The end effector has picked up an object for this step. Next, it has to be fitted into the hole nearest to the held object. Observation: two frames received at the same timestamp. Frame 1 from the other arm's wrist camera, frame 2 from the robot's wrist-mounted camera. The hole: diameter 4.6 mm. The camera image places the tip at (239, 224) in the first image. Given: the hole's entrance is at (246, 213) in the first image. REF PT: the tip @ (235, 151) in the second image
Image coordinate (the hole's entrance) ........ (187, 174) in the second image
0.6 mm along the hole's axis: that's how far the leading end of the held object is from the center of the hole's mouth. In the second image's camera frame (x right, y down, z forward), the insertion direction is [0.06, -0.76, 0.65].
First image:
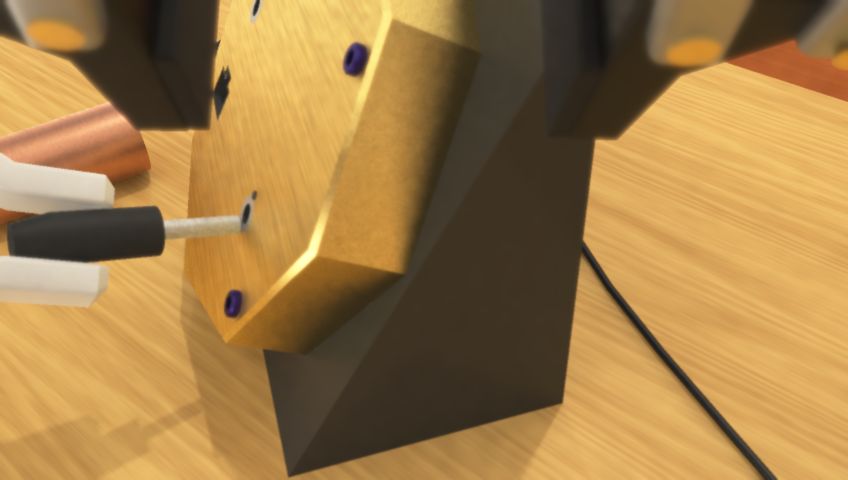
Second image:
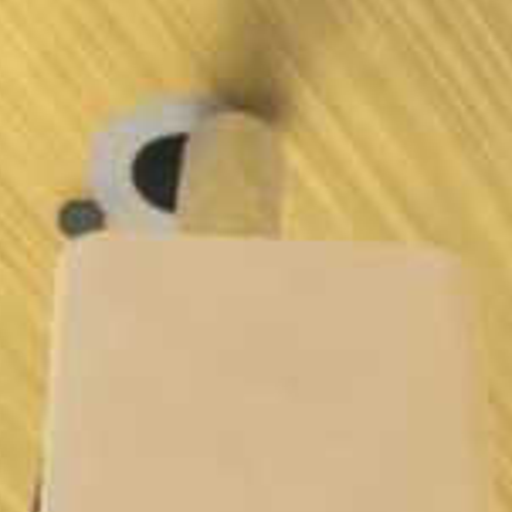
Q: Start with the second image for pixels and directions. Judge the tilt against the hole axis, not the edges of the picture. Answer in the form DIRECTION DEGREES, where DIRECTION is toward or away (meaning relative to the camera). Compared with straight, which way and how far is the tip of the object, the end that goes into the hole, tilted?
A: away 17

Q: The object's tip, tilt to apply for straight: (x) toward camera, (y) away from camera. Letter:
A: x

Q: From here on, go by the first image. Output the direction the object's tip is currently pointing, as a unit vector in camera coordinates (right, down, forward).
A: [0.81, -0.08, 0.59]

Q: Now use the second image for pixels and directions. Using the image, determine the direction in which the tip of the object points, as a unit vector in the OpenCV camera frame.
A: [0.05, -0.53, 0.84]

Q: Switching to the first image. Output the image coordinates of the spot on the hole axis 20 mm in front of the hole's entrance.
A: (152, 192)

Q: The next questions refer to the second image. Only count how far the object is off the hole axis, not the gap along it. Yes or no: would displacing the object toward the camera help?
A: No

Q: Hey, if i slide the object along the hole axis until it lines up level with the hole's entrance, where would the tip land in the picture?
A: (236, 142)

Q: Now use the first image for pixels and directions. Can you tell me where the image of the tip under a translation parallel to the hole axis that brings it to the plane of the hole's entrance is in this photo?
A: (242, 224)

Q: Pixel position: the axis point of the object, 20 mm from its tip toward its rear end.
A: (146, 231)

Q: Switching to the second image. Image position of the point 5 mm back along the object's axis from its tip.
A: (229, 207)

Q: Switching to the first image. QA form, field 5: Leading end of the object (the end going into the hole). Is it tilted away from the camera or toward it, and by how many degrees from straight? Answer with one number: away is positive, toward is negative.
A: 7°

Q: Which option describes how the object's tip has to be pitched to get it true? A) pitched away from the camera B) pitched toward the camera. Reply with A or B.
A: B

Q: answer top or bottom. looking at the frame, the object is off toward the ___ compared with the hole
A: bottom

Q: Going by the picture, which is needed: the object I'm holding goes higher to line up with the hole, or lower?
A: higher
